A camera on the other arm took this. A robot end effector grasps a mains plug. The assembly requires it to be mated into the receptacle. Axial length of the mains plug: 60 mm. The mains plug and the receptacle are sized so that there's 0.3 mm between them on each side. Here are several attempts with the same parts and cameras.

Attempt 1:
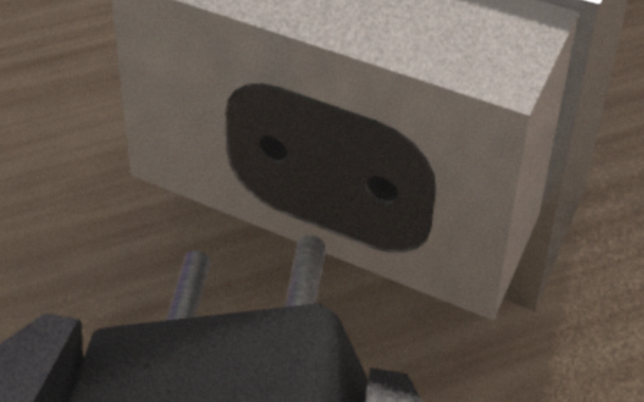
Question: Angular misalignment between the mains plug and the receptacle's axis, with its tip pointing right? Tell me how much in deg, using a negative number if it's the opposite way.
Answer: -14
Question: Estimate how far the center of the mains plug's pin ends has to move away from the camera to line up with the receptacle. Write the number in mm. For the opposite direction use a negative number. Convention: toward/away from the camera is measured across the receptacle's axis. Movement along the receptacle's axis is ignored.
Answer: -6
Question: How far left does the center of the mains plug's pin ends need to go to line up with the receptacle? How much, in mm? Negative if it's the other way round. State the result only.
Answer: -3
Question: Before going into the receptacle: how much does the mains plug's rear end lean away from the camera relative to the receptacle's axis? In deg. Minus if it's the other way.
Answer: -10
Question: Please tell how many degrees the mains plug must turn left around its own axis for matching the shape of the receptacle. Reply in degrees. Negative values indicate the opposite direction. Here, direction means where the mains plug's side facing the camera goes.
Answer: -22
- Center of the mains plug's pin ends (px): (254, 250)

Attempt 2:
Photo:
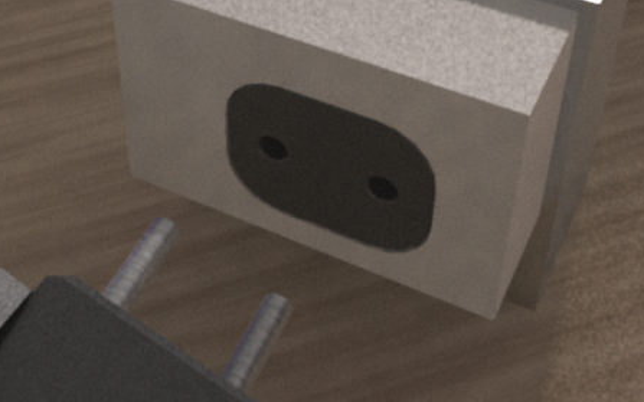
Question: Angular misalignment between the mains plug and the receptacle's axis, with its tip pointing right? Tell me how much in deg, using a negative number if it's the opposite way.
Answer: -2
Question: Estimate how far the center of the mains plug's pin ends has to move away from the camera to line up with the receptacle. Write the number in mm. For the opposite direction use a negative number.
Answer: +3
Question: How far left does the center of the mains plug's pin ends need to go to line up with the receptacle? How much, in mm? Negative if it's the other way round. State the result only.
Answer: -5
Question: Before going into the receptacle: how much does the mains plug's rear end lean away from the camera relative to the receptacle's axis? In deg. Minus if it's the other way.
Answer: -1
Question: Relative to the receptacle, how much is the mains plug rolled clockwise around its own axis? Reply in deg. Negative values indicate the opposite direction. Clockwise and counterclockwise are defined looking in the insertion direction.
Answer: +22
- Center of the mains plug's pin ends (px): (223, 263)

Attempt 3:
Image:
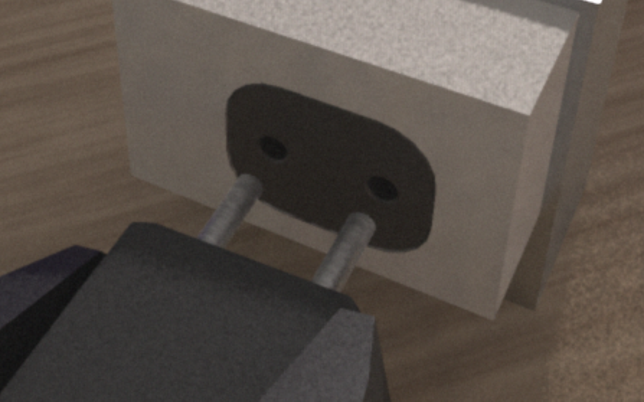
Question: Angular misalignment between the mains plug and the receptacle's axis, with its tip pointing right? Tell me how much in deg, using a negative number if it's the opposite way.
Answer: 0
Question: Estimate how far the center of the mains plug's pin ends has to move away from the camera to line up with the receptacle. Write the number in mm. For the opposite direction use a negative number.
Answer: 0
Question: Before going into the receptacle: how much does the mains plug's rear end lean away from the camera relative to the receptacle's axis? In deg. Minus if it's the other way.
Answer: 0
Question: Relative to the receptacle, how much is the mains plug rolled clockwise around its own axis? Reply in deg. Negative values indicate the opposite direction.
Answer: -3
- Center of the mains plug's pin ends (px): (306, 201)

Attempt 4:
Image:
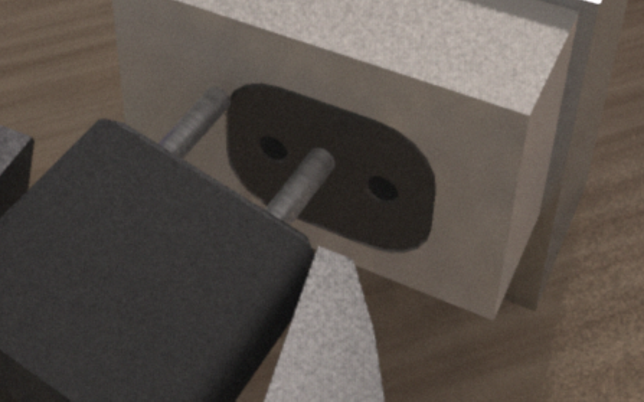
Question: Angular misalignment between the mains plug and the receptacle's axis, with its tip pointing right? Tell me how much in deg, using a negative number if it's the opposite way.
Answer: +4
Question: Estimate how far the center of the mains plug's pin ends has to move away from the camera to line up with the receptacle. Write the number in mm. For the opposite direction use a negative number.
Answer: +5
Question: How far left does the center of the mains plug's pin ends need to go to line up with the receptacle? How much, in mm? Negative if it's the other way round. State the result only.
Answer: -11
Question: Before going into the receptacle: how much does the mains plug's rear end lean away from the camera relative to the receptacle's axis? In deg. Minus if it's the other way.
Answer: +2
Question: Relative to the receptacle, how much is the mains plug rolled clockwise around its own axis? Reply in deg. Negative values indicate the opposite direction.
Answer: +11
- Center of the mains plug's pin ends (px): (271, 126)

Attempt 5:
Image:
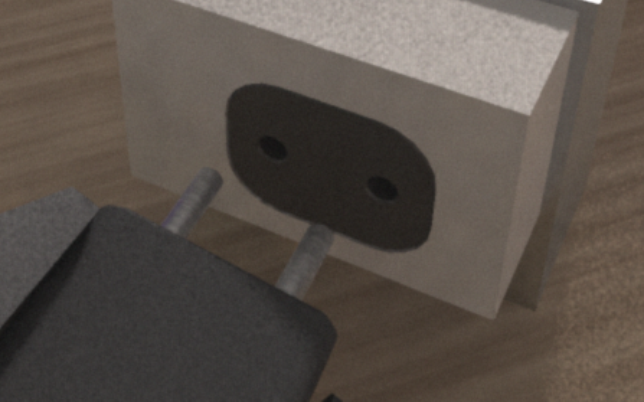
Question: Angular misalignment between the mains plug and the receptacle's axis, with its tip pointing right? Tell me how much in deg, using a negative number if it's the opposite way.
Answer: -1
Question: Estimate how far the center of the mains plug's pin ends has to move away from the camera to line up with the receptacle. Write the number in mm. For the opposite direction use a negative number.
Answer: -2
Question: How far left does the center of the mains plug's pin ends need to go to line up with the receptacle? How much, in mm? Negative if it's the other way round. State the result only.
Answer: -5
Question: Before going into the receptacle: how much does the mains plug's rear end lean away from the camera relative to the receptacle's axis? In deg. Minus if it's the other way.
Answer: -5
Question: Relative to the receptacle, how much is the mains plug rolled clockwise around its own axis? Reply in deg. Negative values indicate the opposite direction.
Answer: +12
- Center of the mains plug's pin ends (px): (266, 204)

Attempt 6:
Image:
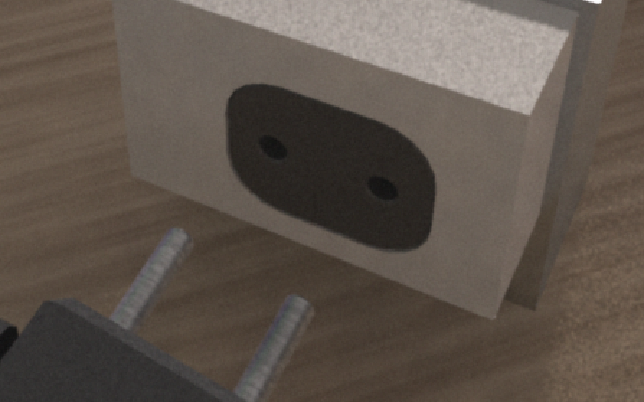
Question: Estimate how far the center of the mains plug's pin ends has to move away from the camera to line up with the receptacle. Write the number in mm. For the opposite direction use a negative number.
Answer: +6
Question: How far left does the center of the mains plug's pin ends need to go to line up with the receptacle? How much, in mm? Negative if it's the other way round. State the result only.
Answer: -3
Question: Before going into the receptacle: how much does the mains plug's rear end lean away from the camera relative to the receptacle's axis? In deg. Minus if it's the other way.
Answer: +7
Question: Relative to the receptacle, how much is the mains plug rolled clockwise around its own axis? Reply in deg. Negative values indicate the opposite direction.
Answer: +12
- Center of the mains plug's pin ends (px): (241, 268)

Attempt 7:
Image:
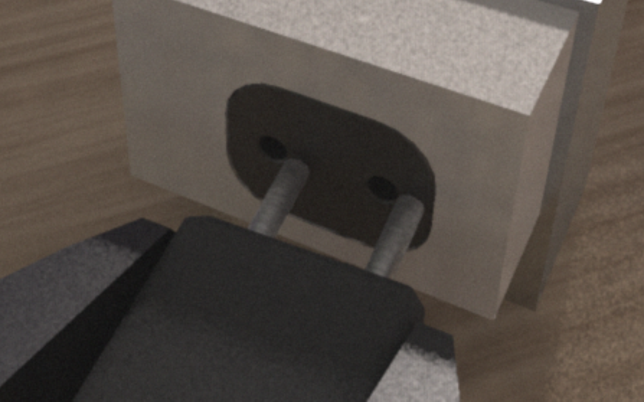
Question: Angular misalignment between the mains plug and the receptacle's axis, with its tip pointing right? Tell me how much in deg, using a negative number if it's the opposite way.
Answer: -3
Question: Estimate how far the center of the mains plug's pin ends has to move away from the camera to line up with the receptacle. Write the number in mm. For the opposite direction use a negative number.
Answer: +2
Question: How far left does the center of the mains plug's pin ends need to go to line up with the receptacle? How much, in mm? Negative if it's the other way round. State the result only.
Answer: +5
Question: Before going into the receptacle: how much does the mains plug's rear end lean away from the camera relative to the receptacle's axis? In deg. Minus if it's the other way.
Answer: +3
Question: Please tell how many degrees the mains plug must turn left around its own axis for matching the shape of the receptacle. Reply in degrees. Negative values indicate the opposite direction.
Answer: -1
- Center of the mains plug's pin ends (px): (353, 183)

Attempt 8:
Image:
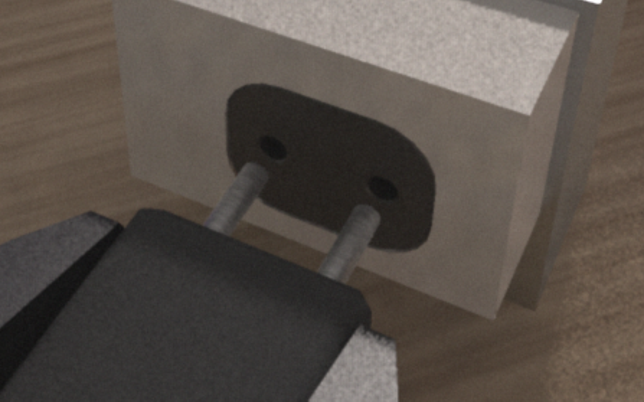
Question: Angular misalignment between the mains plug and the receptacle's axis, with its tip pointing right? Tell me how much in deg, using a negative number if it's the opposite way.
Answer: 0
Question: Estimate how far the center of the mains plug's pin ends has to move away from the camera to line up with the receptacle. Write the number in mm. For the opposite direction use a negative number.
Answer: 0
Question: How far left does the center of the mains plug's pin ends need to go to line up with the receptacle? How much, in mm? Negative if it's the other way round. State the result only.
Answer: 0
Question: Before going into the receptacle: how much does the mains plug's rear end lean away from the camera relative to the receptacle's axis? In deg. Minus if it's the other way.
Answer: 0
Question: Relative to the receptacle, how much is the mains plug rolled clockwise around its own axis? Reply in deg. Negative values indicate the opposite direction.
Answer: 0
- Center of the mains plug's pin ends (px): (311, 191)
